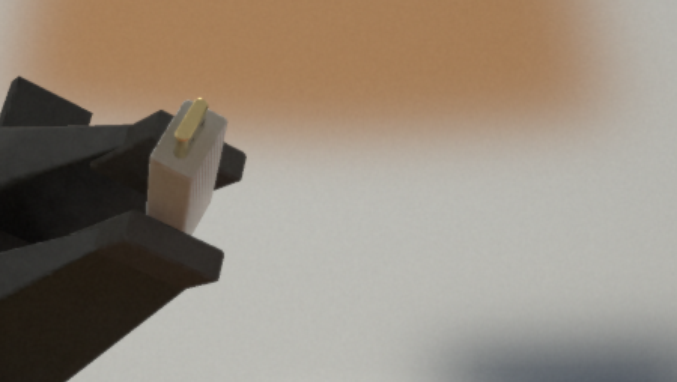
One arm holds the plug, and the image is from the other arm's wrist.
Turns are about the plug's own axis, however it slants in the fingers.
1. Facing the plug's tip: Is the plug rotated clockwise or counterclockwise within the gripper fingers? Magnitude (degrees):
clockwise, 15°
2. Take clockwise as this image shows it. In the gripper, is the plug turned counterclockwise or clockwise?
clockwise
